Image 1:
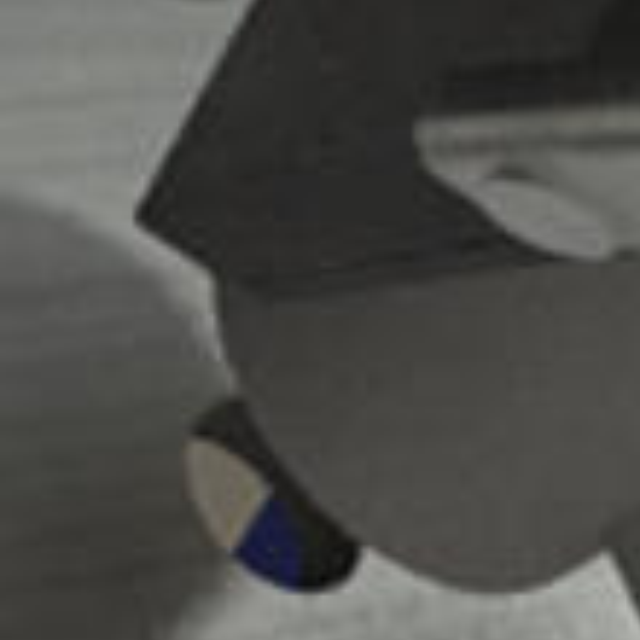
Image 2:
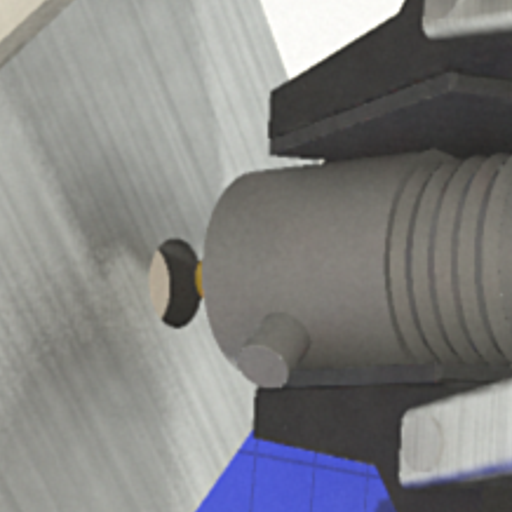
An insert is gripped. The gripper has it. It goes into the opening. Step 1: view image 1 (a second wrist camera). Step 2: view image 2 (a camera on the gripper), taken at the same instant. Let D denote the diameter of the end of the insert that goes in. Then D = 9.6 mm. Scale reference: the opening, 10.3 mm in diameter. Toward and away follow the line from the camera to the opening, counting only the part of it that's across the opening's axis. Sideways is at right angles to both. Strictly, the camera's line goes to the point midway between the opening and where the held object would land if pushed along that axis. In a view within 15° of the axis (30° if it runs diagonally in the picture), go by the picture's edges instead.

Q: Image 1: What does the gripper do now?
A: Shift the insert 1.4 mm toward the bottom of the picture and 1.1 mm to the near side. Then slide it straight in.
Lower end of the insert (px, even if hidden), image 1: [317, 431]
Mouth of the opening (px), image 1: [277, 493]
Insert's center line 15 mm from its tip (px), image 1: [560, 268]
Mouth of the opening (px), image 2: [176, 283]
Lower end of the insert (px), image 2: [208, 278]
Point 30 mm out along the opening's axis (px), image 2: [440, 265]
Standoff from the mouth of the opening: 3.1 mm
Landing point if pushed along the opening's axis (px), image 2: [185, 279]
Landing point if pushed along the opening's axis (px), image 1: [273, 460]
